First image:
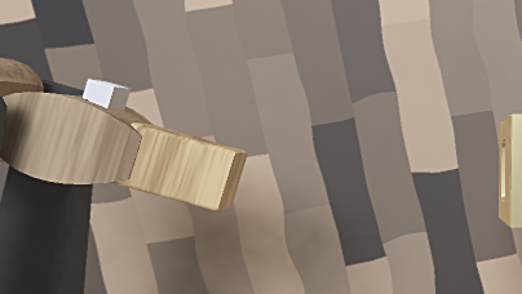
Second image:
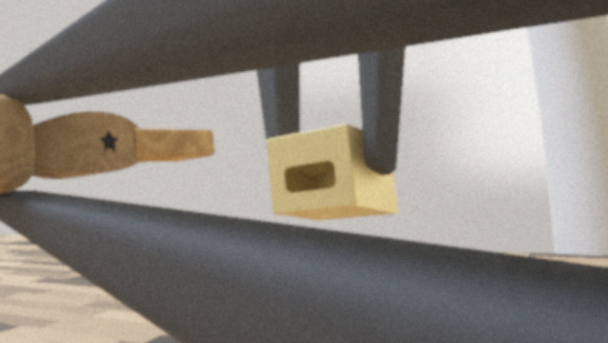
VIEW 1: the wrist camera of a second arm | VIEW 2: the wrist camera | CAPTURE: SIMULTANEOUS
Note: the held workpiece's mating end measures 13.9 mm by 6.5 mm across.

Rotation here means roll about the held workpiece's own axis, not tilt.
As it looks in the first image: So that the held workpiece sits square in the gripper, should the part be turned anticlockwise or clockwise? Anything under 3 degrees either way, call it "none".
Anticlockwise
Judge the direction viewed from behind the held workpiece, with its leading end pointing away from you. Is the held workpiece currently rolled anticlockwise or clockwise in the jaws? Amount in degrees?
Anticlockwise, 7 degrees
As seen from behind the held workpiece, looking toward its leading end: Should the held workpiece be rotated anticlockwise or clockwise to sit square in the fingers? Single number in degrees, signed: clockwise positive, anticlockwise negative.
7
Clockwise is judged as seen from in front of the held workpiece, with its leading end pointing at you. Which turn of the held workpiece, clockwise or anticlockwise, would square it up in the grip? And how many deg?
Anticlockwise, 7 degrees
